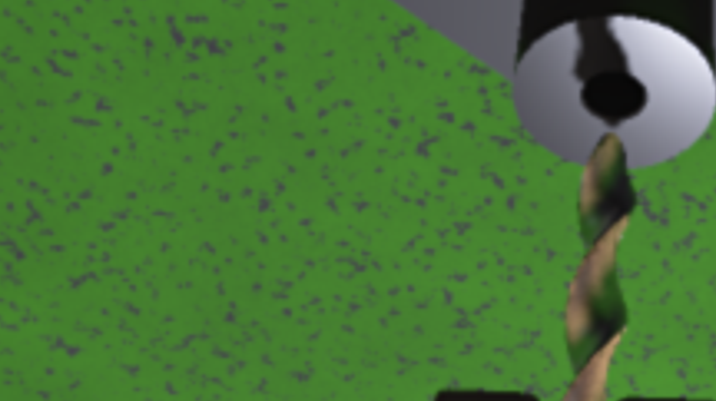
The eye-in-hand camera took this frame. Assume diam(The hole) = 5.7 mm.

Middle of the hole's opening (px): (614, 96)
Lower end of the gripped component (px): (612, 153)
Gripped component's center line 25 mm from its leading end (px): (592, 367)
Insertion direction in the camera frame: [-0.03, -0.69, 0.72]
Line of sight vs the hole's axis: 42°
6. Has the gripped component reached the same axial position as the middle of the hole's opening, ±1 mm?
No
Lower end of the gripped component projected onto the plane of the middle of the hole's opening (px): (613, 126)
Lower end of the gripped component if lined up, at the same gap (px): (612, 123)
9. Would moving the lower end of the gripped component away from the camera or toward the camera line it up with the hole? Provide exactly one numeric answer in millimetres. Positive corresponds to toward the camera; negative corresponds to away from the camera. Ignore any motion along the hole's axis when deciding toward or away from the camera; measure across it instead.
3.7
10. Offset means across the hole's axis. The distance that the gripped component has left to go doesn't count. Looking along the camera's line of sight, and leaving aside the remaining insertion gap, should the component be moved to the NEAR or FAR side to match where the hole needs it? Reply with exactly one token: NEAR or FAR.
NEAR
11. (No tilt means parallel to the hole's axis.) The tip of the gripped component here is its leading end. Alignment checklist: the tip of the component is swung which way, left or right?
right
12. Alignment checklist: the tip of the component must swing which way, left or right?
left
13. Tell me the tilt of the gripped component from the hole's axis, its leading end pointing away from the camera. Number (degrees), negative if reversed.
-1
